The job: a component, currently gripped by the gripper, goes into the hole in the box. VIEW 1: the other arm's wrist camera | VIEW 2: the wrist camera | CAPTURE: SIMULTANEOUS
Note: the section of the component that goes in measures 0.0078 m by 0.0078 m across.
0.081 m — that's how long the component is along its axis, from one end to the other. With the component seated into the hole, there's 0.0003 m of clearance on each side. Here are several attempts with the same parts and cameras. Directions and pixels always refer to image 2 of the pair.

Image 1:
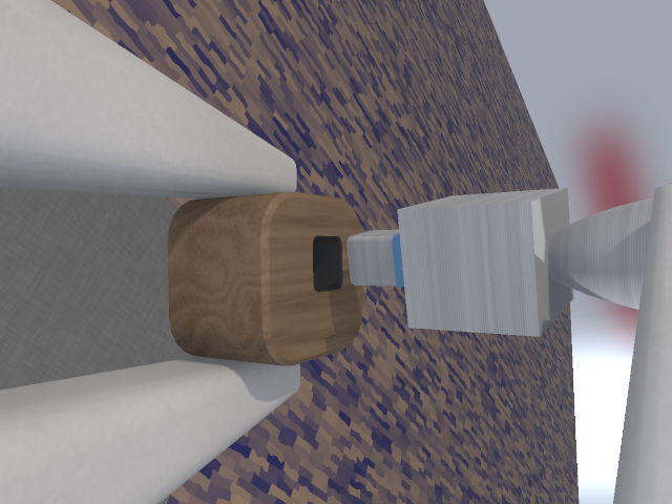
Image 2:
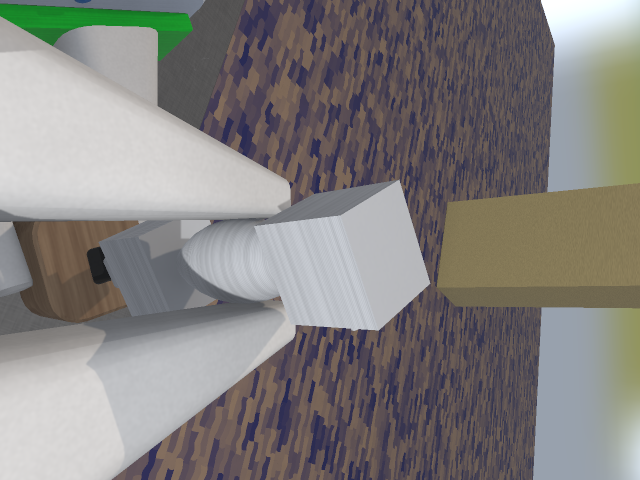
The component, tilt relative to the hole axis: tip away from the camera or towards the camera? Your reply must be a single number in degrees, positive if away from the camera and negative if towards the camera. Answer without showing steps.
1
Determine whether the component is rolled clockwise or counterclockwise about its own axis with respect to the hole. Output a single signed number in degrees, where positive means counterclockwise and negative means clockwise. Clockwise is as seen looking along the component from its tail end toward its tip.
9
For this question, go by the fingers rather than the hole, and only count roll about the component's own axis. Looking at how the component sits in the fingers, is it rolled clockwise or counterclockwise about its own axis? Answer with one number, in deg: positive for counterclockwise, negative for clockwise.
21
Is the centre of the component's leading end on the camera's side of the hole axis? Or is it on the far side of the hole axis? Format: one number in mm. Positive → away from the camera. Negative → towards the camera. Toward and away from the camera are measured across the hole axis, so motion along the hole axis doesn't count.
1.3
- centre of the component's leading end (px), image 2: (122, 267)
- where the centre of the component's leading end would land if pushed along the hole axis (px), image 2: (112, 267)

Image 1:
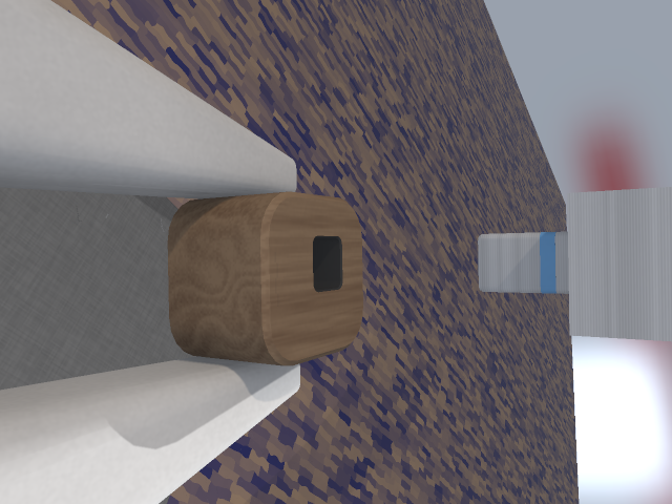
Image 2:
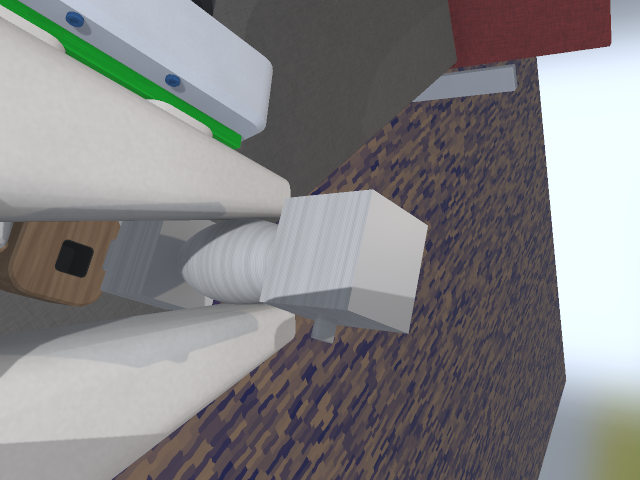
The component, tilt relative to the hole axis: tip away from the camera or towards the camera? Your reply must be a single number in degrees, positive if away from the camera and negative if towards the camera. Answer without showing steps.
0
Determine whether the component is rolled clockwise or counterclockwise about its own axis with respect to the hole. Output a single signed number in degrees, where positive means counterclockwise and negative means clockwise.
0
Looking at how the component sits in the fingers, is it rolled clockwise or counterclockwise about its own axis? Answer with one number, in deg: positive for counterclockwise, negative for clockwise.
-21
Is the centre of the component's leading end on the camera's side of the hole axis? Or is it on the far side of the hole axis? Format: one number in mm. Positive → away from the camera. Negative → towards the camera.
0.1
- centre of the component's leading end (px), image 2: (120, 259)
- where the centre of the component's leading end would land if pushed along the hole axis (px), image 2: (75, 258)

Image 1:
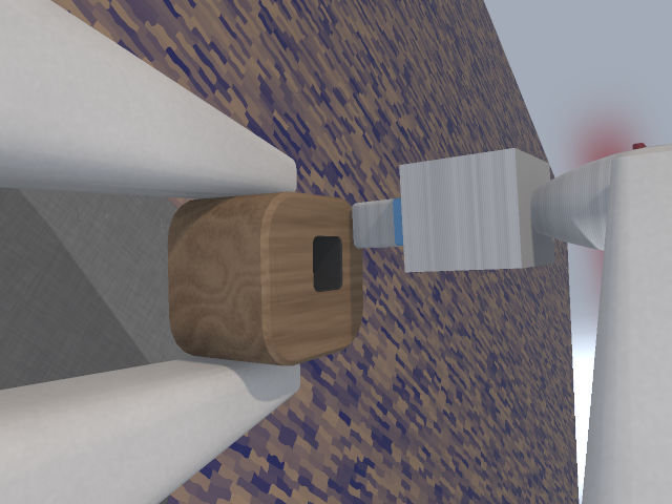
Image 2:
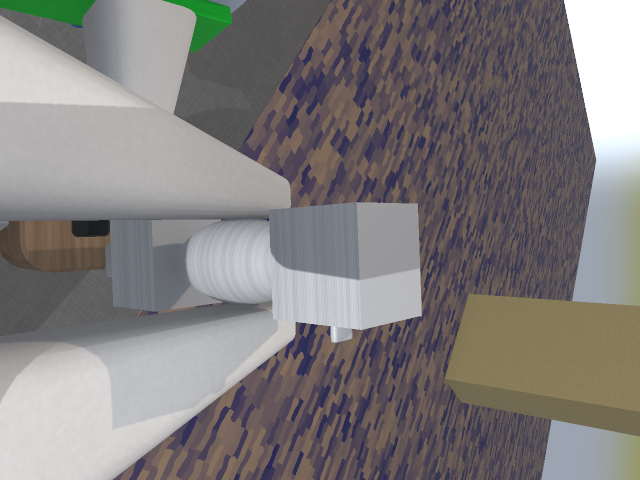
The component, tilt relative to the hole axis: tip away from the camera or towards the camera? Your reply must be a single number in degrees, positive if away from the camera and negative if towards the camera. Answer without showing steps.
-2
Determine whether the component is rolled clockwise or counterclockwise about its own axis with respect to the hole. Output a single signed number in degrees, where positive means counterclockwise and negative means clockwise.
0
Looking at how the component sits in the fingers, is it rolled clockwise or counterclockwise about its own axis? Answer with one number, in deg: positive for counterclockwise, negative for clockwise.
0
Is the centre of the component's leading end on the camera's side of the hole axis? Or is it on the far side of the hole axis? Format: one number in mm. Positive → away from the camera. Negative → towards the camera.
6.9
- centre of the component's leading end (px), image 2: (120, 259)
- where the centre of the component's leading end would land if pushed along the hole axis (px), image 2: (118, 259)

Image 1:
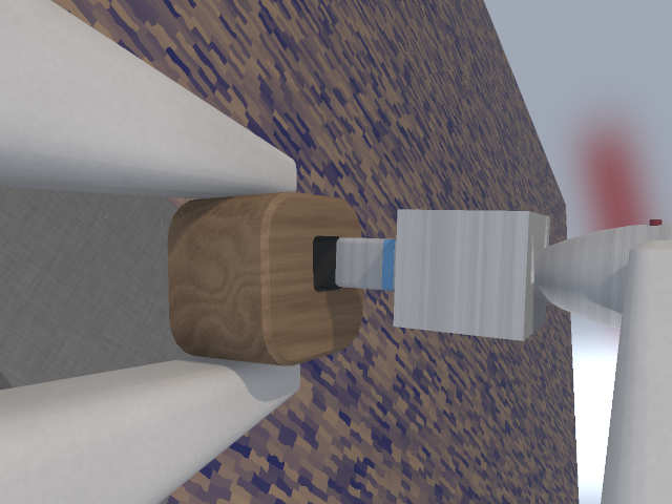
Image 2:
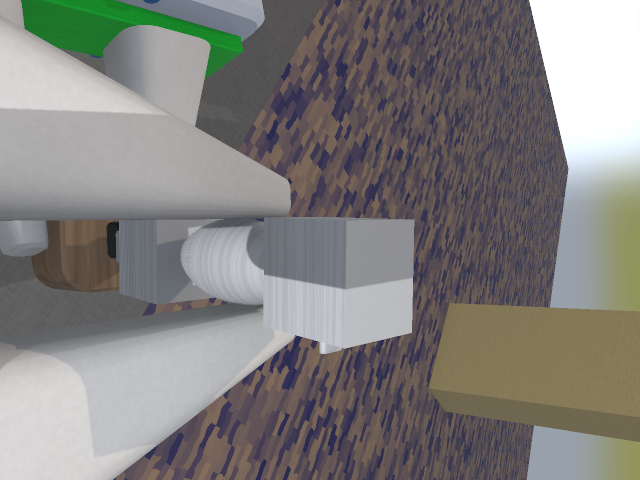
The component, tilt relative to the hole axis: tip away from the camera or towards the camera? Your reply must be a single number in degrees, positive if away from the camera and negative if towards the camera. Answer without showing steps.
3
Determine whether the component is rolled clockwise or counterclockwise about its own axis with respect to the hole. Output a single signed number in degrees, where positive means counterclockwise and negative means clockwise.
0
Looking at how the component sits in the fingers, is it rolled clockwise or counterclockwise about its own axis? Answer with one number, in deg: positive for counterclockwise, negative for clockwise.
0
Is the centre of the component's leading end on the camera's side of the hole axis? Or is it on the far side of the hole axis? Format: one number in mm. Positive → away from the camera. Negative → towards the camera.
0.3
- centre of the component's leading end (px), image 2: (130, 245)
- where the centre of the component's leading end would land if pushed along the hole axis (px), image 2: (125, 246)

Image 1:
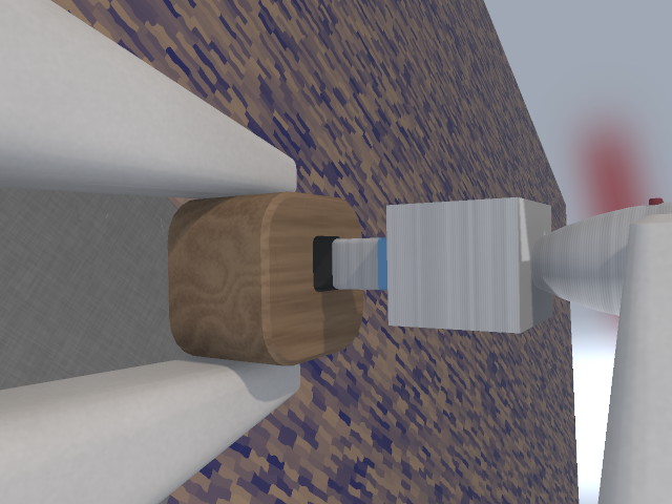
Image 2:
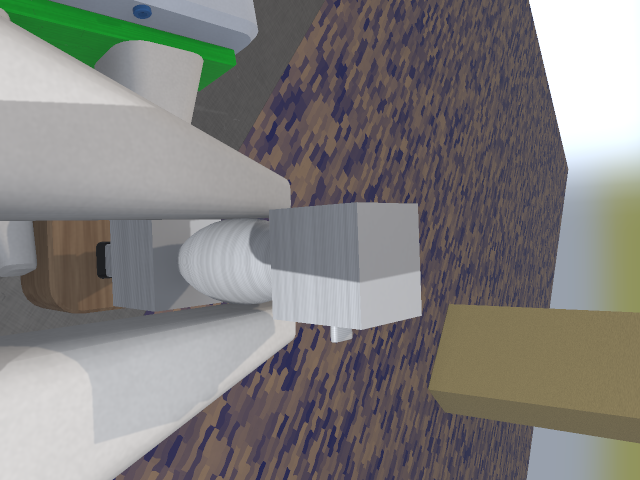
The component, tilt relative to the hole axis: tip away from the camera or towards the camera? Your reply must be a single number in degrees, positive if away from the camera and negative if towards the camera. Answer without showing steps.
0
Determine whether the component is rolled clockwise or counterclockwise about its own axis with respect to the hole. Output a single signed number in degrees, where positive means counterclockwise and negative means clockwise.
0
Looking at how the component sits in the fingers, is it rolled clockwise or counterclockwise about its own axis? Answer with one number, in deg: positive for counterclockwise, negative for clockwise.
0
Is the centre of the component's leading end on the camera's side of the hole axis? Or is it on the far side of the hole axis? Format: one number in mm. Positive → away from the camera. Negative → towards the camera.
0.0
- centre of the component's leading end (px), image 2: (120, 259)
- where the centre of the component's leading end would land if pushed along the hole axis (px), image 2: (114, 259)
